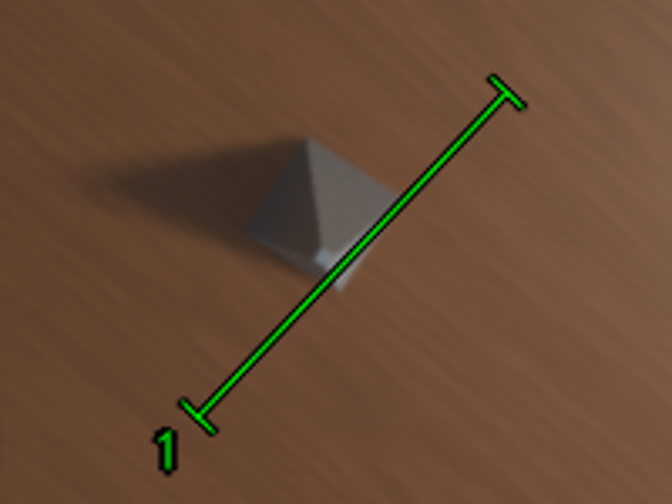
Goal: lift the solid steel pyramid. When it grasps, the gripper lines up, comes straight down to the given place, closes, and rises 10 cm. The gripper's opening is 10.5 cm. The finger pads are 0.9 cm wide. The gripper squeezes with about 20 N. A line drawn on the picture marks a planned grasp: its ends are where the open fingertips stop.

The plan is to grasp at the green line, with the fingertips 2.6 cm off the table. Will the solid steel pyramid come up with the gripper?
Yes.
